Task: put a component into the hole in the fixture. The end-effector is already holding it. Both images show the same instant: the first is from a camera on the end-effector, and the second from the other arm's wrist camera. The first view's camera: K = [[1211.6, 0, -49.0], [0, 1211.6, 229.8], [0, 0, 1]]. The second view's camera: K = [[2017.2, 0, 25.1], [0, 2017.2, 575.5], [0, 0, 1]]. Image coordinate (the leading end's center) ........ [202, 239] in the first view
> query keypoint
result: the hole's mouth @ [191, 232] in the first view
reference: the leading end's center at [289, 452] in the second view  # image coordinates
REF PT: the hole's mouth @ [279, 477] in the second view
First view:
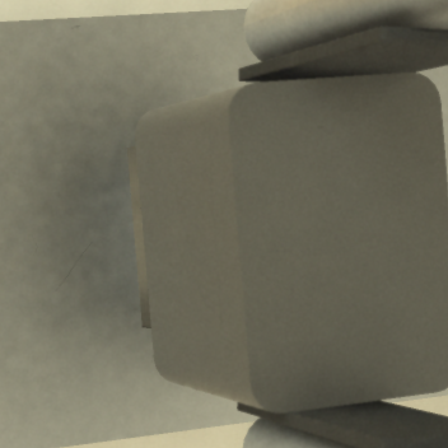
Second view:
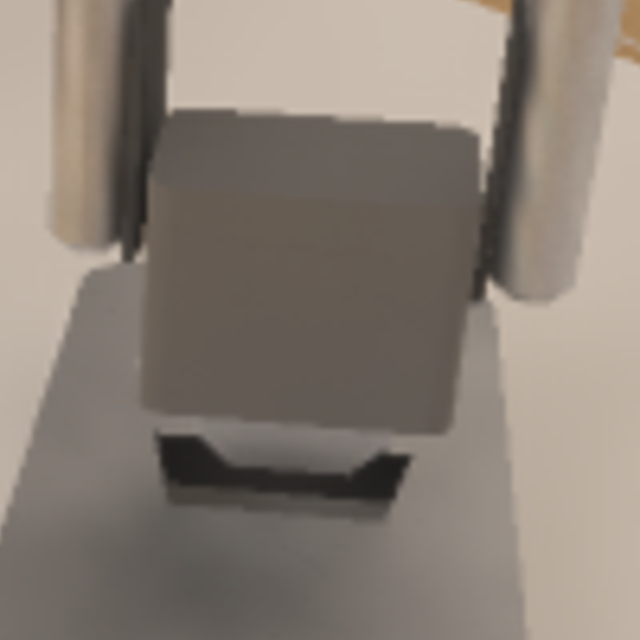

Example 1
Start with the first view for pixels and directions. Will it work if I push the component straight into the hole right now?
Yes. It's lined up and straight, so slide it straight in.
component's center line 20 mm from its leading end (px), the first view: [265, 239]
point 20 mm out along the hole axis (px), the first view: [251, 232]
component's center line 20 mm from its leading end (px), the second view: [303, 312]
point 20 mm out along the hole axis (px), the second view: [292, 339]
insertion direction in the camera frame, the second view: [-0.01, 0.84, 0.54]
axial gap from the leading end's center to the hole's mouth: 3.8 mm
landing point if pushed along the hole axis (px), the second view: [287, 478]
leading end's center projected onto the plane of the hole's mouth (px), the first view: [192, 239]
